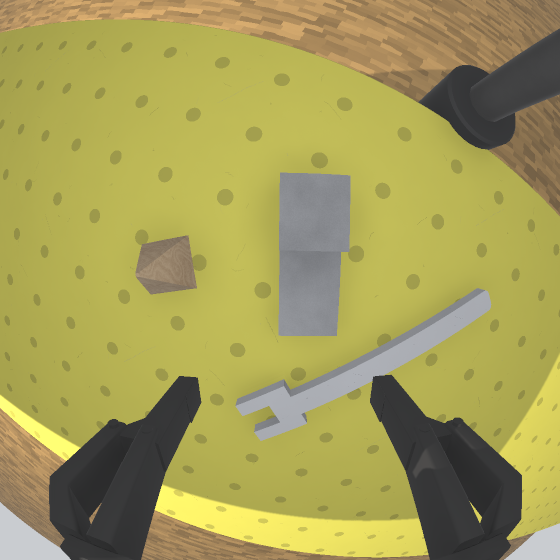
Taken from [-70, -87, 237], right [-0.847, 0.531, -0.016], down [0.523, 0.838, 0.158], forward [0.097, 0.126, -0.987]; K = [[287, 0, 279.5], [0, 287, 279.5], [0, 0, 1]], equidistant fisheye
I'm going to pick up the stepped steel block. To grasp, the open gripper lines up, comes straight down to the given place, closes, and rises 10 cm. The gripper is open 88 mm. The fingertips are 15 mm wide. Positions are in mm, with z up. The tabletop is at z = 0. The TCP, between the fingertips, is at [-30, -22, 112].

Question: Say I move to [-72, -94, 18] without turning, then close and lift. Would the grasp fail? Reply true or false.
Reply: true

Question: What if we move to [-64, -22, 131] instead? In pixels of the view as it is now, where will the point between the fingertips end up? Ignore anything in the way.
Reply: [353, 378]

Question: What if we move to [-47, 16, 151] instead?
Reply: [365, 476]
